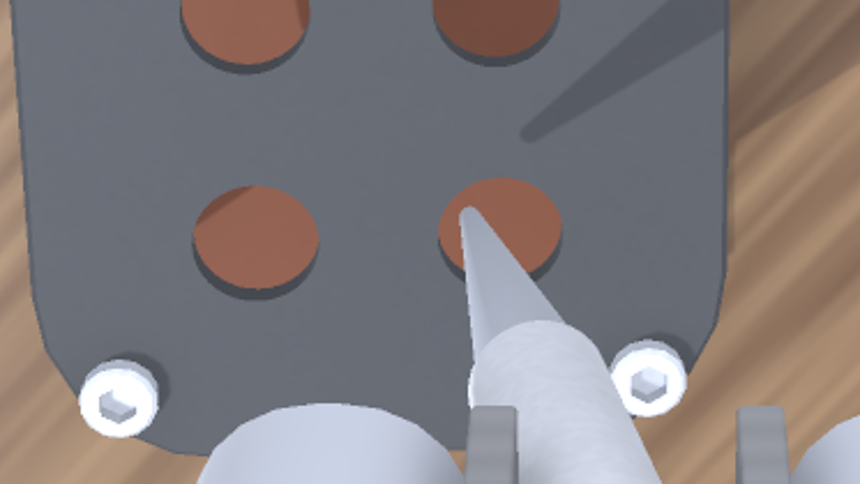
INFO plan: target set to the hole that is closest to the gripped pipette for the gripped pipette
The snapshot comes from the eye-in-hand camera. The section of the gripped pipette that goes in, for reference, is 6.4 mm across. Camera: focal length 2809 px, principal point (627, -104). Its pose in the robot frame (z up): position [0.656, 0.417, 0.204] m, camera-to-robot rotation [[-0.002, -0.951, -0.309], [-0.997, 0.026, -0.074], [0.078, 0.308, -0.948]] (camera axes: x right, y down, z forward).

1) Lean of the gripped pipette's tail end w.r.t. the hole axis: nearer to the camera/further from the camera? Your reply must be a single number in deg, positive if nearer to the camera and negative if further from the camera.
6
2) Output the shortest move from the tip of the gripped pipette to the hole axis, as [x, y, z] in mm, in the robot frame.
[-4.3, -2.2, 0.0]
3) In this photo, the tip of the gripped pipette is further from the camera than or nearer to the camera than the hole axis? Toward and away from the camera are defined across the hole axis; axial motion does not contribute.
nearer
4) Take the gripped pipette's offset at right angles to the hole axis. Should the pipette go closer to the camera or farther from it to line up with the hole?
Farther
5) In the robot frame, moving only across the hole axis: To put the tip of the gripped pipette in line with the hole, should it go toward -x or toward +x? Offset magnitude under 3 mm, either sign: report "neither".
-x
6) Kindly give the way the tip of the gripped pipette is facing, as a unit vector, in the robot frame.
[-0.10, 0.10, -0.99]
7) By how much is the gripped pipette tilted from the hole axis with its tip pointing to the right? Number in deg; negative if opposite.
-6
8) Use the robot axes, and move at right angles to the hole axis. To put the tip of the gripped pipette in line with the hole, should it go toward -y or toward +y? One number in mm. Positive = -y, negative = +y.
2.2
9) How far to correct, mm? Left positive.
-1.9 mm
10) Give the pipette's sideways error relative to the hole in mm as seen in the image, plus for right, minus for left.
-1.9 mm
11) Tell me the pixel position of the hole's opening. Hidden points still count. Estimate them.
(500, 235)
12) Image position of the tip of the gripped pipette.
(469, 216)
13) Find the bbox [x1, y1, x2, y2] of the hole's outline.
[438, 177, 562, 292]
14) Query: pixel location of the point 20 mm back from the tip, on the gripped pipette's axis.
(513, 324)
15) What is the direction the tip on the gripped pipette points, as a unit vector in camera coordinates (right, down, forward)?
[-0.18, -0.20, 0.96]
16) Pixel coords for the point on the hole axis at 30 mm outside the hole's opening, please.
(519, 457)
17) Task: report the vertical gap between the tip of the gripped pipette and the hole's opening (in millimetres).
6.3
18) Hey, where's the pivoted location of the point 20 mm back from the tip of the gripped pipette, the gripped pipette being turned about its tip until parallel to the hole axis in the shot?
(478, 360)
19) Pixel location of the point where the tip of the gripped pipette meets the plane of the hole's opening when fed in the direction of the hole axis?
(467, 177)
